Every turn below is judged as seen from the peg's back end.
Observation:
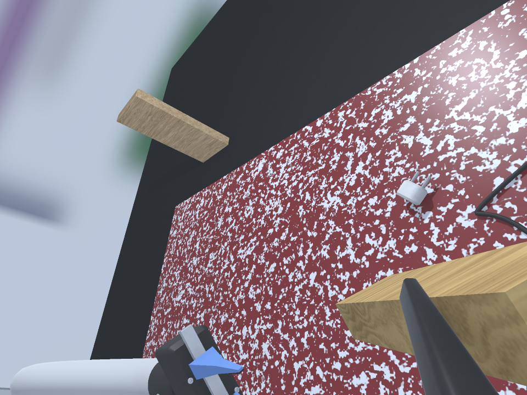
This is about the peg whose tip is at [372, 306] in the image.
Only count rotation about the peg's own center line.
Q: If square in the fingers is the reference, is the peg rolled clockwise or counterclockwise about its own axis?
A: counterclockwise
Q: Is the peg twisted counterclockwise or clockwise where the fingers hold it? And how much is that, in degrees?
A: counterclockwise, 27°
